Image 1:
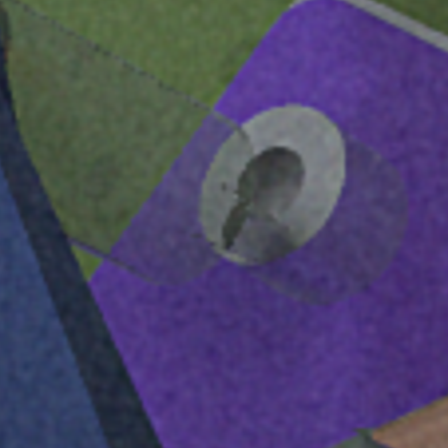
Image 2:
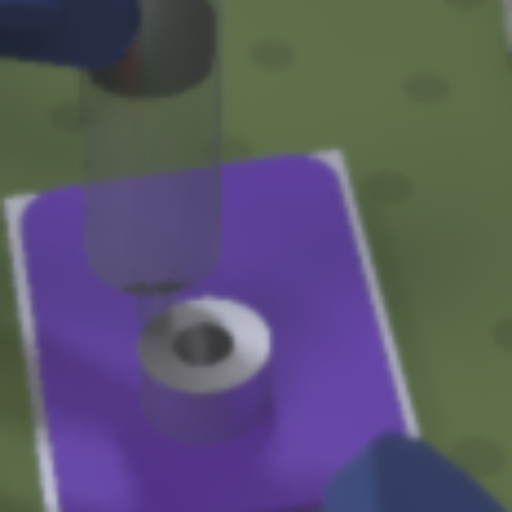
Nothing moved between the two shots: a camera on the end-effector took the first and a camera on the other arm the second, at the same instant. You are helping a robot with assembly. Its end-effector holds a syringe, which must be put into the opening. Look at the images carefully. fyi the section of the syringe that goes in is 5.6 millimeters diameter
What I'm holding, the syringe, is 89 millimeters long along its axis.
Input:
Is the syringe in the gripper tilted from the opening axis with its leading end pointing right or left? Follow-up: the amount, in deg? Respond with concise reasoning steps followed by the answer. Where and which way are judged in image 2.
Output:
Leading end at (155, 324)
30 mm back along its center line: (151, 134)
If it were straight, that would be at (143, 146)
The difference has a component of 8.4 px right
At about 8.18 px/mm, that's 8.4 / 8.18 = 1.0 mm
Its tail end leans asin(1.0 / 30) = 2° that way, so its leading end points left
Answer: 2° left

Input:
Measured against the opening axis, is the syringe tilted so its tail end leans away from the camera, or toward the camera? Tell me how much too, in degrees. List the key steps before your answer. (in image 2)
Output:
Leading end at (155, 324)
30 mm back along its center line: (151, 134)
If it were straight, that would be at (143, 146)
The difference has a component of 12.2 px away from the camera
At about 5.31 px/mm, that's 12.2 / 5.31 = 2.3 mm
Its tail end leans asin(2.3 / 30) = 4° that way, so its leading end points toward the camera
Answer: 4° away

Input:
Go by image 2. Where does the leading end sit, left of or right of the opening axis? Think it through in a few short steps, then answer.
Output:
Leading end at (155, 324), opening at (203, 344)
Gap along the axis ≈ 0.3 mm
Pushed straight in, it lands at (155, 326)
Its miss has a component of 47.2 px left
Scale that way ≈ 7.57 px/mm
Offset = 47.2 / 7.57 = 6.2 mm
Answer: left

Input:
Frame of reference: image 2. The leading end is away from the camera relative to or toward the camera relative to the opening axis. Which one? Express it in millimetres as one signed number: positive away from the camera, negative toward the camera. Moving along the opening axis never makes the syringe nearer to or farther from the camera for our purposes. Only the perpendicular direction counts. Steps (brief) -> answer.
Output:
Image 2: leading end at (155, 324), opening at (203, 344)
Image 1: leading end at (275, 246), opening at (269, 183)
Let g be the gap along the axis, d the offset away from image 2's camera, and s the offset to the right in image 2
s ≈ -6.2 mm
In image 2 it looks 3.0 mm out along the axis: 0.71 g + 0.7 d + 0.01 s = 3.0
In image 1 it looks 4.8 mm across the axis (down is positive): 0.99 d - 0.12 s = 4.8
Solving: g = 0.3 mm, d = 4.1 mm
Answer: +4.1
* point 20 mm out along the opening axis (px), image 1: (135, 93)
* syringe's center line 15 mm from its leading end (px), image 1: (162, 186)
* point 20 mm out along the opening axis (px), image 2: (198, 228)
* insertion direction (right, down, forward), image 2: [0.12, 0.59, 0.80]
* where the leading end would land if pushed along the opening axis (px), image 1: (277, 247)
